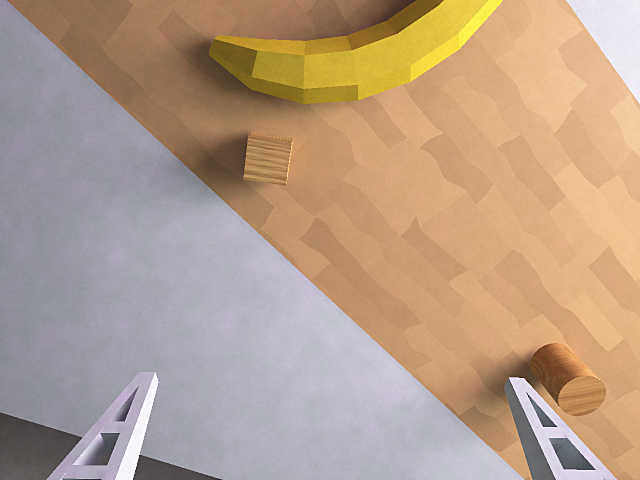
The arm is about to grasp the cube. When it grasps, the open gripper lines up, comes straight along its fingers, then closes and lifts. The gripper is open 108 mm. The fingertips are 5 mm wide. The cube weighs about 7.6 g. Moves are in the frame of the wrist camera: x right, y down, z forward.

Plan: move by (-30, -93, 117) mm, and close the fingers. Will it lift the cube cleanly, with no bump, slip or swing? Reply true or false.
true
